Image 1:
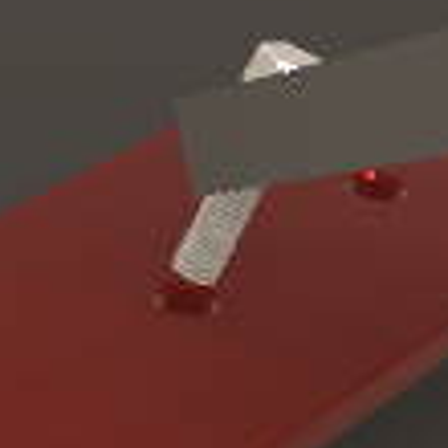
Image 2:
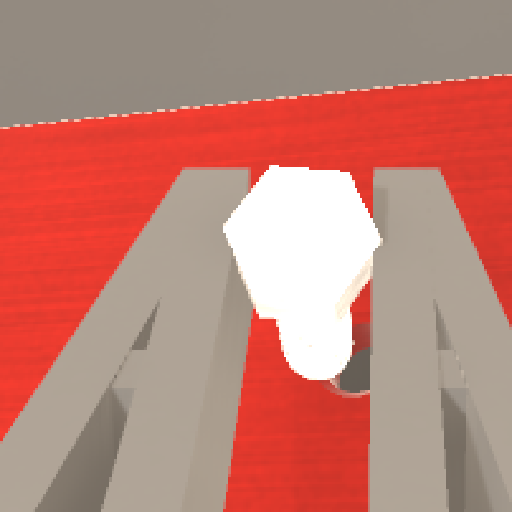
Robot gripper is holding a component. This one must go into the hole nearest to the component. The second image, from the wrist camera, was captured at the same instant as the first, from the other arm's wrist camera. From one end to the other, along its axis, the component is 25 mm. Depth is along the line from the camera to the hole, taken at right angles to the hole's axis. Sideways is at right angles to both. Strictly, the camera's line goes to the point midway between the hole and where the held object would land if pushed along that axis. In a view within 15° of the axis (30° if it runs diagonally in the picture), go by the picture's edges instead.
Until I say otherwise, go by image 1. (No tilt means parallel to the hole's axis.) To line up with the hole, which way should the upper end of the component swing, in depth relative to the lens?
Toward the lens
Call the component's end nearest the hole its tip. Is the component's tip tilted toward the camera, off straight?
Yes.
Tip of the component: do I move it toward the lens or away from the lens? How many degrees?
Away from the lens, 8°
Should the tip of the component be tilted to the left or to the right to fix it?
The tip should be tilted to the right.
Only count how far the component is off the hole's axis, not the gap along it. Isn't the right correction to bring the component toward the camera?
No
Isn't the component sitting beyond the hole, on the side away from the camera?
No
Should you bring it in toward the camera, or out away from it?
Out away from it
